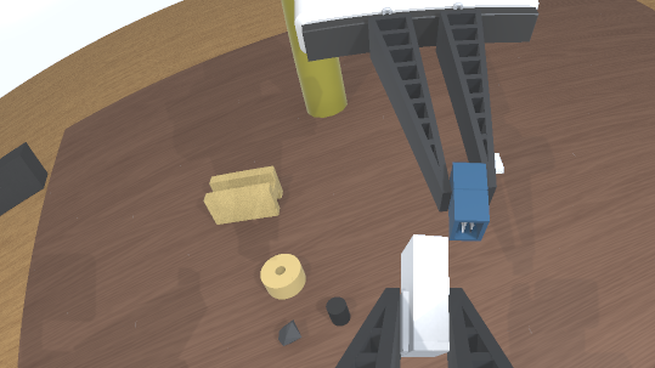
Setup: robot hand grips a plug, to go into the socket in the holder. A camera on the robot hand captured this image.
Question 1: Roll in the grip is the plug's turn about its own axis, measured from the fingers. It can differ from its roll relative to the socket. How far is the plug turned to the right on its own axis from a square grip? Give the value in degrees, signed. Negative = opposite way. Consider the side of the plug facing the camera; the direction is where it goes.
14

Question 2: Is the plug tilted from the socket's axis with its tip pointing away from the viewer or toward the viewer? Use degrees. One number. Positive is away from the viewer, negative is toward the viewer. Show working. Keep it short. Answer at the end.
If it were straight, the plug would be seen about 68° from end-on
It's seen about 71° from end-on
Its back end leans 71 - 68 = 3° away from the viewer, so its tip points toward the viewer
Answer: -3

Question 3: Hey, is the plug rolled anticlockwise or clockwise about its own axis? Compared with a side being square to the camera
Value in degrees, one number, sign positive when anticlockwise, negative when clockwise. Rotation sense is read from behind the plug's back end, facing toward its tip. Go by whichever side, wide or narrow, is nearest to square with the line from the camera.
-14

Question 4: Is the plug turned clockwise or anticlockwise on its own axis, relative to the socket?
clockwise

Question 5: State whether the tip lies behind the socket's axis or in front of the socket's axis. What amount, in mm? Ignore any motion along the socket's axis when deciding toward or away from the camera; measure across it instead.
in front, 46.2 mm

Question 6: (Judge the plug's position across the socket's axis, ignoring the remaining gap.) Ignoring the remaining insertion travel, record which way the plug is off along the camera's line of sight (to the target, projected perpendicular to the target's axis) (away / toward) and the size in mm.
Toward, 46.2 mm

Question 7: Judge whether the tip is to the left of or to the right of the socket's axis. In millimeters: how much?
left, 13.7 mm

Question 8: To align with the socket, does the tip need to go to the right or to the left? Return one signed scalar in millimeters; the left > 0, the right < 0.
-13.7

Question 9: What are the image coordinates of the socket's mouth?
(468, 231)

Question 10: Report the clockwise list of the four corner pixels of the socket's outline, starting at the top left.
(459, 222), (484, 223), (477, 239), (454, 238)

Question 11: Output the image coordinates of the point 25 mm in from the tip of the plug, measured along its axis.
(424, 343)

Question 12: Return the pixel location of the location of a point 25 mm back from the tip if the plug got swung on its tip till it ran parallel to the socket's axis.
(423, 342)

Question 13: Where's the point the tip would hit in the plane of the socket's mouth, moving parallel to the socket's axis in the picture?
(422, 166)

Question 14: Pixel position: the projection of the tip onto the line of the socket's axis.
(470, 292)
